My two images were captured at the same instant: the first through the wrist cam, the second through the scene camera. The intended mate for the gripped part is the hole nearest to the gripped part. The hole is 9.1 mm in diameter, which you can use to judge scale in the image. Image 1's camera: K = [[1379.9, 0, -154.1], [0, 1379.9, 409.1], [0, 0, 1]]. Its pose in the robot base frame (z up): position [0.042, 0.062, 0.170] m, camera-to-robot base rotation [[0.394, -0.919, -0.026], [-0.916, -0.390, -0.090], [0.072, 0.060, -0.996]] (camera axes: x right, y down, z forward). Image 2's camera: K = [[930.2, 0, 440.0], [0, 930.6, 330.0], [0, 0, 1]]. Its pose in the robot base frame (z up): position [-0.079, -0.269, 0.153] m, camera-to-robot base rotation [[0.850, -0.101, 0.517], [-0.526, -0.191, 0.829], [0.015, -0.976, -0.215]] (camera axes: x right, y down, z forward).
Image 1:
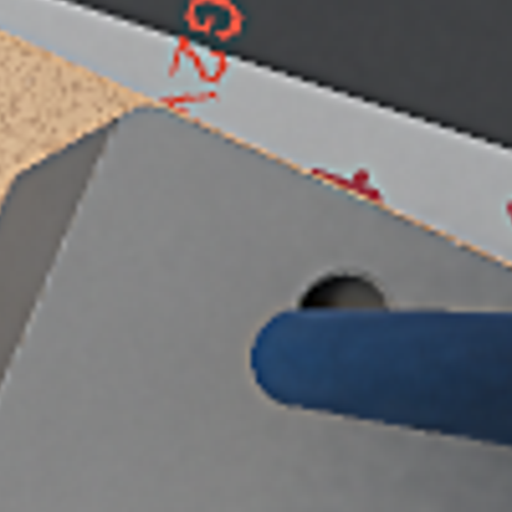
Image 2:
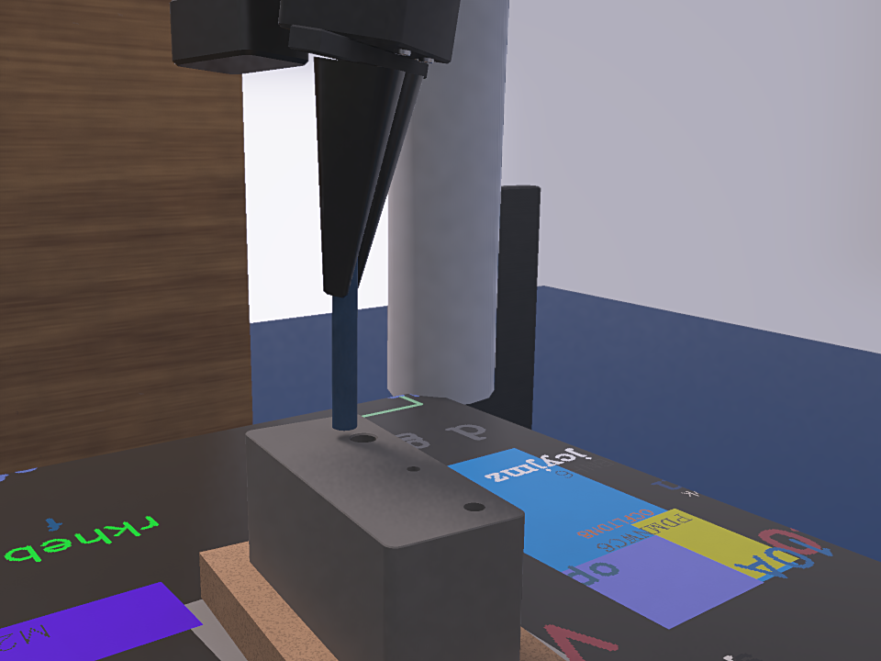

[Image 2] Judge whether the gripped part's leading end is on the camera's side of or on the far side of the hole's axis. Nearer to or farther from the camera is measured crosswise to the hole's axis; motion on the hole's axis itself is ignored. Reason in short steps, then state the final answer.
Image 2: tip at [344, 426], hole at [363, 437]
Image 1: tip at [298, 357], hole at [346, 324]
Let g be the gap along the axis, d the offset away from image 2's camera, and s the offset to the right in image 2
s ≈ -6.6 mm
In image 2 it looks 4.1 mm out along the axis: 0.95 g + 0.33 d = 4.1
In image 1 it looks 3.0 mm across the axis (down is positive): -0.77 d - 0.64 s = 3.0
Solving: g = 3.8 mm, d = 1.6 mm
=> far side
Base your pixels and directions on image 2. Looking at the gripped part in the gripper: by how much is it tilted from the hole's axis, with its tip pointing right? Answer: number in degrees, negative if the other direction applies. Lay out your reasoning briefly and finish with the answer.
Tip at [344, 426]
30 mm back along its center line: [344, 344]
If it were straight, that would be at [344, 343]
The difference has a component of 0.7 px right
At about 2.9 px/mm, that's 0.7 / 2.9 = 0.2 mm
Its rear end leans asin(0.2 / 30) = 0° that way
=> 0
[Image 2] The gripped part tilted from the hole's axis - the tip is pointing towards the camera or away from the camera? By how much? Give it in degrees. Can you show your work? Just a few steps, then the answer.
If it were straight, the gripped part would be seen about 72° from end-on
It's seen about 70° from end-on
Its rear end leans 72 - 70 = 2° towards the camera, so its tip points away from the camera
=> 2 degrees away
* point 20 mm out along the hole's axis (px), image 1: [456, 323]
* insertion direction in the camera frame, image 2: [-0.01, 0.98, 0.22]
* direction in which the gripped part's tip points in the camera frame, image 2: [-0.03, 0.97, 0.25]
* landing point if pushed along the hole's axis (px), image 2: [344, 436]
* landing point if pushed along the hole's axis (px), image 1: [282, 356]
